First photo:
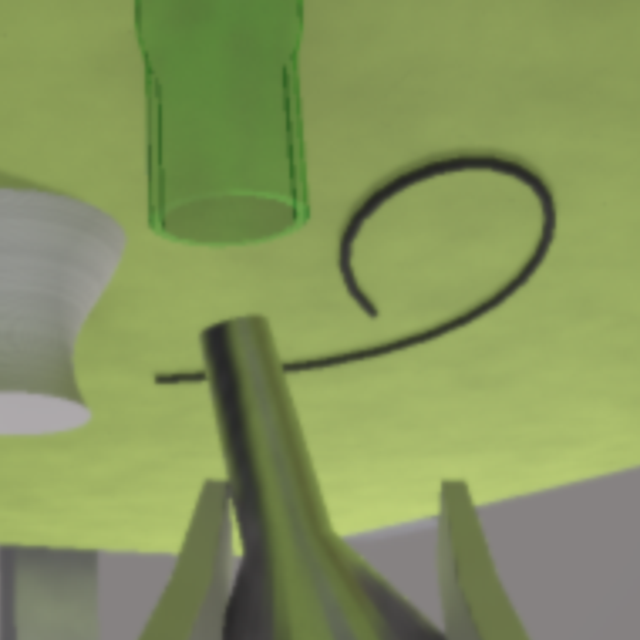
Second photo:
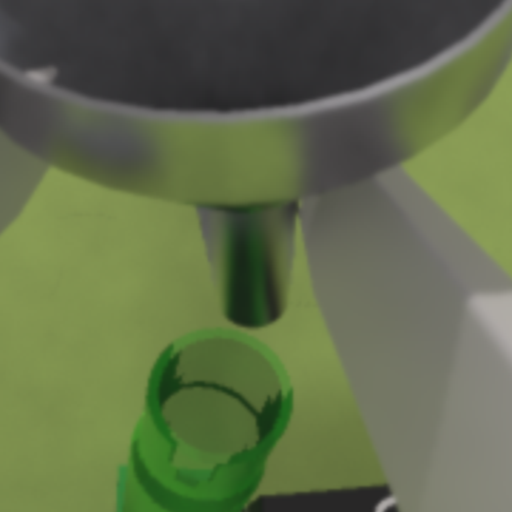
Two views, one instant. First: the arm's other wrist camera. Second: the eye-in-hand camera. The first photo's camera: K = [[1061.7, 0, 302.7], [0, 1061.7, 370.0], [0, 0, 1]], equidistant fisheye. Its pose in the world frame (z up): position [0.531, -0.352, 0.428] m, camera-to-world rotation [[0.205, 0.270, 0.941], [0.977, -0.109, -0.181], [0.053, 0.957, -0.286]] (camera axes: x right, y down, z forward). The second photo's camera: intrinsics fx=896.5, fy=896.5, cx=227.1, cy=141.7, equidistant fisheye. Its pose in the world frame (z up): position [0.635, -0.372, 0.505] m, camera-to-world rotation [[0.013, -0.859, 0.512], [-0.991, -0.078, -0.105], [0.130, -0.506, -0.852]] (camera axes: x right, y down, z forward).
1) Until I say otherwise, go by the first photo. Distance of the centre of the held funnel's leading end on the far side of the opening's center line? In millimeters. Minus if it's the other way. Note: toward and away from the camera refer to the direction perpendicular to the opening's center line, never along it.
13

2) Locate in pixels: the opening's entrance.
(229, 220)

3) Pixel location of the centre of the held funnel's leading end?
(233, 328)

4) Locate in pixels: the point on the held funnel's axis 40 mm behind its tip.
(296, 572)

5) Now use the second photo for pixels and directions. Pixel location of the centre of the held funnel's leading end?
(253, 295)

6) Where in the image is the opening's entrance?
(220, 394)

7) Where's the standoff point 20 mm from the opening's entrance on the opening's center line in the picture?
(237, 349)

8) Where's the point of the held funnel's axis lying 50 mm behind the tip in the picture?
(240, 89)

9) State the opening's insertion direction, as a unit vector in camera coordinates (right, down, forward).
[-0.13, 0.58, 0.81]

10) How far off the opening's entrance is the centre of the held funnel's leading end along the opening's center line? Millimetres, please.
14 mm

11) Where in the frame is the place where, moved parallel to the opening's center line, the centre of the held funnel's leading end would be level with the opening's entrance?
(240, 329)

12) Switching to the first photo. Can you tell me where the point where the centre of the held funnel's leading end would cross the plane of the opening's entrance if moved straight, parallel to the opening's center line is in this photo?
(228, 247)
